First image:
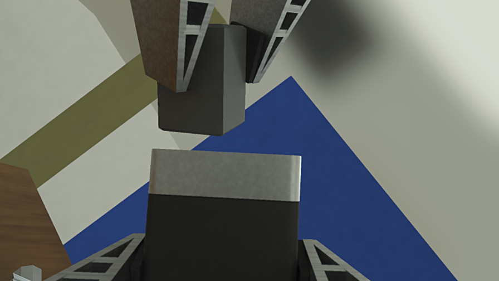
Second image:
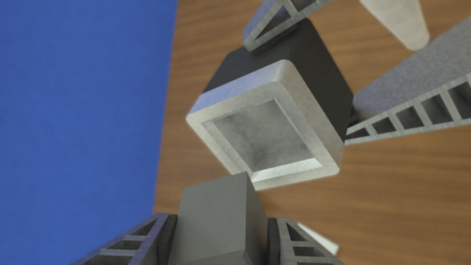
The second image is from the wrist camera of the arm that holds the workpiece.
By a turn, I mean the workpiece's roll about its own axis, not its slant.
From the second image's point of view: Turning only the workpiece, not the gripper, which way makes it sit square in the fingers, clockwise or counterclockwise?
clockwise

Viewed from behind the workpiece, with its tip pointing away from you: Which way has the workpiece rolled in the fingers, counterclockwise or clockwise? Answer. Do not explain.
counterclockwise

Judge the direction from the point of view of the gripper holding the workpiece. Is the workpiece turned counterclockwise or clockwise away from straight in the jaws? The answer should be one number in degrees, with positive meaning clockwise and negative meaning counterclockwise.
-21

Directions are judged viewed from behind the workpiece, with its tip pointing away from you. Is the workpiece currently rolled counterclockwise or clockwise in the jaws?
counterclockwise
